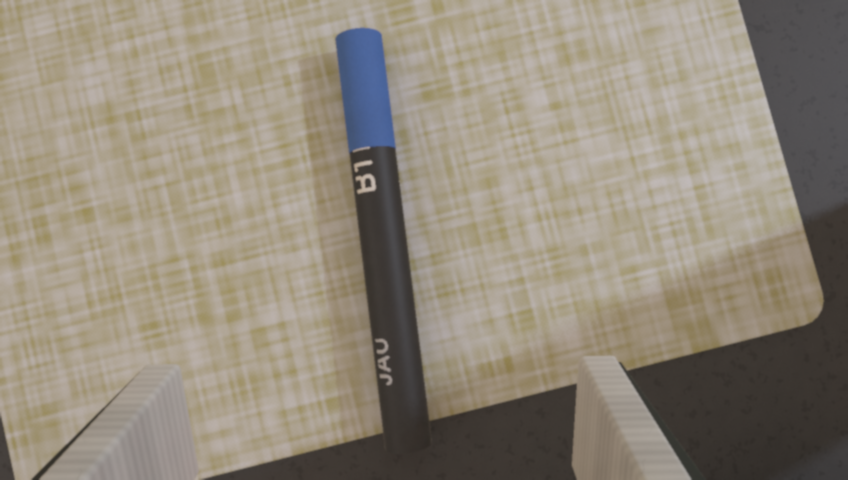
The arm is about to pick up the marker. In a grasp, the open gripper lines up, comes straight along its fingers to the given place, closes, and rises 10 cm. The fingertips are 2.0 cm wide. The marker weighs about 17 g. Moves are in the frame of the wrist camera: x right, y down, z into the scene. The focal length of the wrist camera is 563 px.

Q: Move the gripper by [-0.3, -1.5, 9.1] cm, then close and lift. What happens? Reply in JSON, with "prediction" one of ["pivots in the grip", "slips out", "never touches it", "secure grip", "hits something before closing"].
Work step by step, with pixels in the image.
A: Open fingertips: [294, 290] and [494, 286]
Their height above the table: 0.8 cm
Way in: clear.
The fingers overlap it by 1.2 cm from their tips.
Width at the pads: 1.6 cm
Once gripped, the pads press on it about 10° from head-on.
Weight: about 17 g
Center of mass: [383, 237]
The pads can hold that.
Answer: {"prediction": "secure grip"}

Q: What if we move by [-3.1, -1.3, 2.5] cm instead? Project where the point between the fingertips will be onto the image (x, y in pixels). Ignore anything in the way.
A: [248, 320]

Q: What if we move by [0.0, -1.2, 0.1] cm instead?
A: [380, 345]

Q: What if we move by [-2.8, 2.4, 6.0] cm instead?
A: [298, 435]

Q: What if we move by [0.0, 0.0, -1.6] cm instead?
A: [373, 451]

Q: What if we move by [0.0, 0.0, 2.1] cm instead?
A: [388, 386]

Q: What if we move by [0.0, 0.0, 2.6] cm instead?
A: [390, 379]
